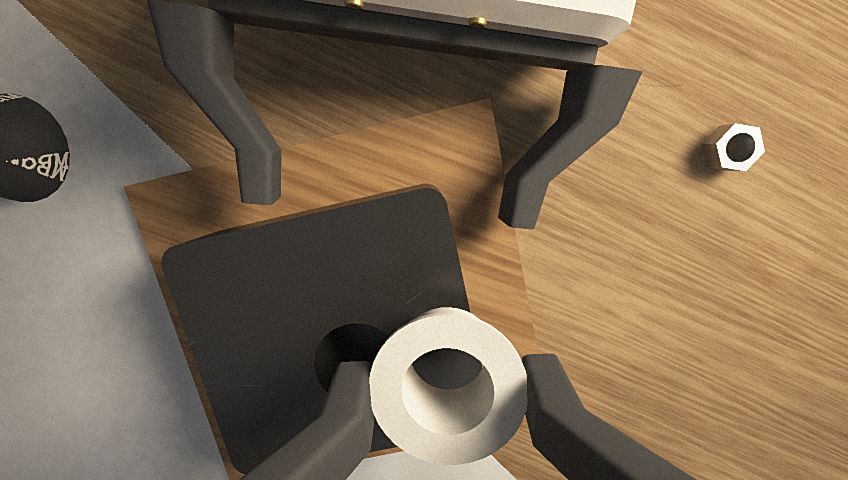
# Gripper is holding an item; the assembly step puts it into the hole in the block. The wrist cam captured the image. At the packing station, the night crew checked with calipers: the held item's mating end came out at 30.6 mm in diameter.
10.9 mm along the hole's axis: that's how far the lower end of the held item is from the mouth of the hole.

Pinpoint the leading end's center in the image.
[447, 354]
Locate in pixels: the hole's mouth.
[358, 365]
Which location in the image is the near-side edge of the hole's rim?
[361, 323]
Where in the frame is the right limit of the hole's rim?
[401, 369]
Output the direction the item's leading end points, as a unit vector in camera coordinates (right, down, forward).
[0.07, -0.14, 0.99]
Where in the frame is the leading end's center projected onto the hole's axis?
[352, 381]
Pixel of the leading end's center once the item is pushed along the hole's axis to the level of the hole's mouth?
[445, 339]
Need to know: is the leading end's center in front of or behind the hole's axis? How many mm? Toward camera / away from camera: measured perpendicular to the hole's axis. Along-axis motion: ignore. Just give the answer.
In front, 12.9 mm
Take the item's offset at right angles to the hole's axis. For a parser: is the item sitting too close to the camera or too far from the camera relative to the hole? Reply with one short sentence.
It is too close to the camera.
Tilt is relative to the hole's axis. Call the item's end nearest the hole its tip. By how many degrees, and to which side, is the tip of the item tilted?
4° to the right
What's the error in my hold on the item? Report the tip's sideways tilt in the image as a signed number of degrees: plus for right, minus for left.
4°
